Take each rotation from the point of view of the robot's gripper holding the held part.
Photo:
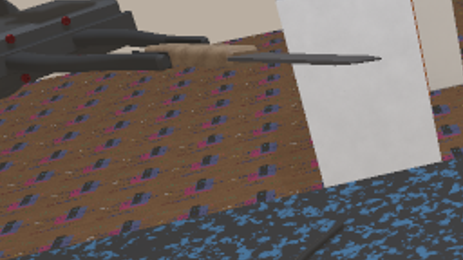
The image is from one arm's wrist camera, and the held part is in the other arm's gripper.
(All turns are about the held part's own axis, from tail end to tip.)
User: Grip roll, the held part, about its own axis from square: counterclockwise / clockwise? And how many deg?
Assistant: Counterclockwise, 12°
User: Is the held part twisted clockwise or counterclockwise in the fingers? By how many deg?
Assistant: Counterclockwise, 12°
